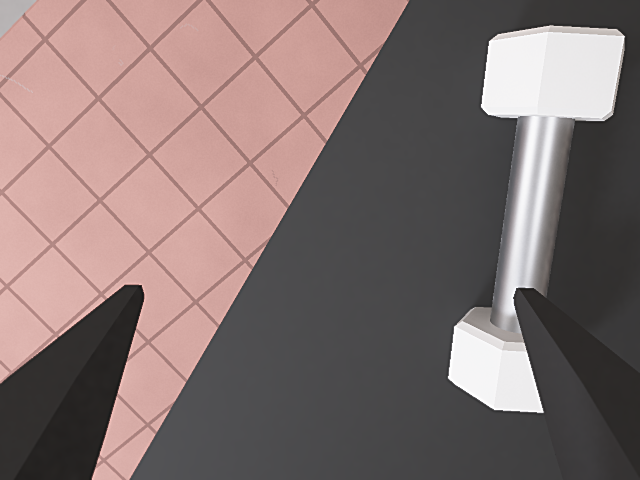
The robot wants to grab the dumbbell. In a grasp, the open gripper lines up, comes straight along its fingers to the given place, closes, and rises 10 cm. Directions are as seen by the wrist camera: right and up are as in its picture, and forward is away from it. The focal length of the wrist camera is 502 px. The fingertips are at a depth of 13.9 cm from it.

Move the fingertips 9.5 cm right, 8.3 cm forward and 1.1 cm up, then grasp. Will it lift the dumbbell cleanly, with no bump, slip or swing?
No.

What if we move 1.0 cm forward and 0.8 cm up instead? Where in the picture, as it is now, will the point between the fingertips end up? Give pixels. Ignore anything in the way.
(326, 259)

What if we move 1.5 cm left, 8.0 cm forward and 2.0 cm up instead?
(290, 226)

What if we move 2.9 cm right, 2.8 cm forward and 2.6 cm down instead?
(413, 360)

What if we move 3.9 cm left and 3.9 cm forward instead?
(215, 280)
